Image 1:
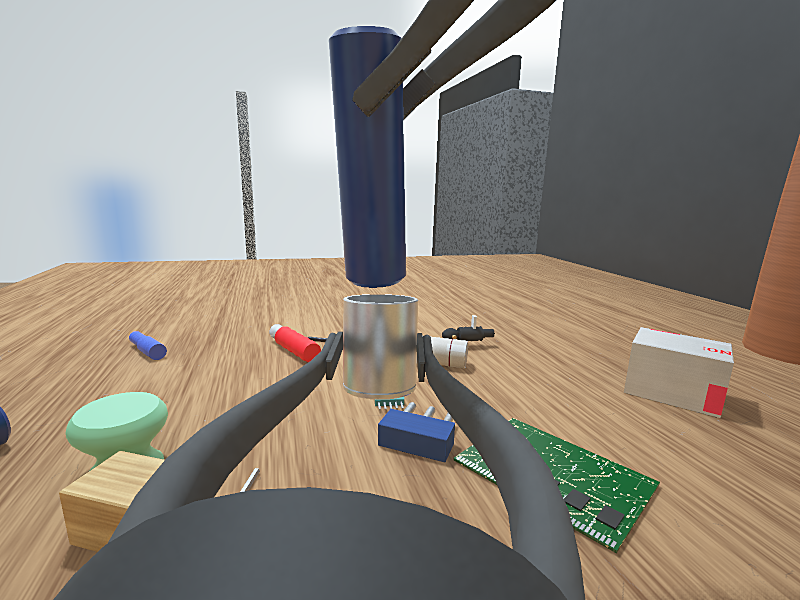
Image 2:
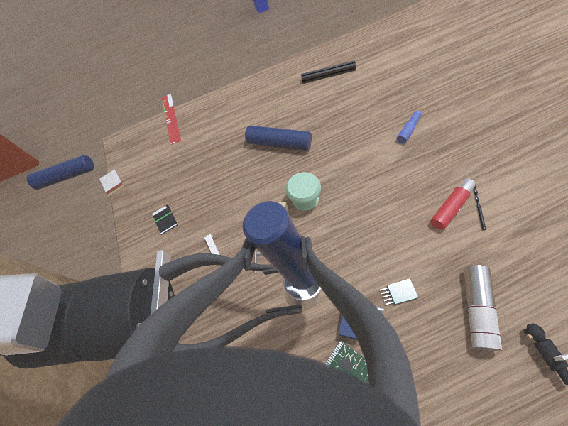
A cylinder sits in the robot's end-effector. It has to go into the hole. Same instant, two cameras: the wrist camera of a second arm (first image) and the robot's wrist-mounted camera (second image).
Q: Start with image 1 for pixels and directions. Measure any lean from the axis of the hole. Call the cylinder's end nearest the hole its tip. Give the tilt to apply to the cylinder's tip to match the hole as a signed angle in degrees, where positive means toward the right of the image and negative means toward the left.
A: -3.0°
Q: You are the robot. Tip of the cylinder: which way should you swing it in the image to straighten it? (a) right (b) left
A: b
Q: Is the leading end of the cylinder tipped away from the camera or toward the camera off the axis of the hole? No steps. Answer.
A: Away
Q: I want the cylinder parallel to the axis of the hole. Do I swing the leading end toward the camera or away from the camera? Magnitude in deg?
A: Toward, 13.9°
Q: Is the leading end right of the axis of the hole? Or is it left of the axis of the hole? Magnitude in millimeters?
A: Left, 2 mm
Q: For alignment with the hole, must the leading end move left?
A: No
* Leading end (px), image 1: [376, 279]
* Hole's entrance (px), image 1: [380, 298]
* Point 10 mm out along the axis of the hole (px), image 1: [381, 273]
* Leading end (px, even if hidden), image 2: [302, 273]
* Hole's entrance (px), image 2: [302, 279]
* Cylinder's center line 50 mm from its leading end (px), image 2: [283, 247]
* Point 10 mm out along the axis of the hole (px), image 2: [302, 275]
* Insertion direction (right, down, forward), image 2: [0.03, 0.48, 0.87]
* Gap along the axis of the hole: 8 mm
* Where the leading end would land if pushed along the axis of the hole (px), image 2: [302, 277]
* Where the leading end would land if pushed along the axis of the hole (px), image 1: [376, 298]
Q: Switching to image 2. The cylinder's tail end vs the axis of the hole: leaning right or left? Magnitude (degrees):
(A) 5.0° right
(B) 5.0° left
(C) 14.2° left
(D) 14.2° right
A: C
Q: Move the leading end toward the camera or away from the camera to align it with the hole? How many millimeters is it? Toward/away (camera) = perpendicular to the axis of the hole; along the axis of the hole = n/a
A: Toward, 2 mm
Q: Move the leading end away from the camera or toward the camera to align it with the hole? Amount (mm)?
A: Toward, 2 mm
